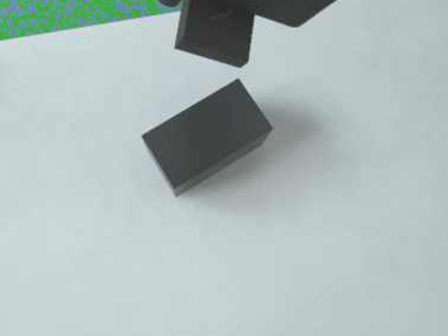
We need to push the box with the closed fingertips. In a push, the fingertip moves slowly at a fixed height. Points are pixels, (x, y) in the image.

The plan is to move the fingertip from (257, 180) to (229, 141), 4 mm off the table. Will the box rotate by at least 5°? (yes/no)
yes
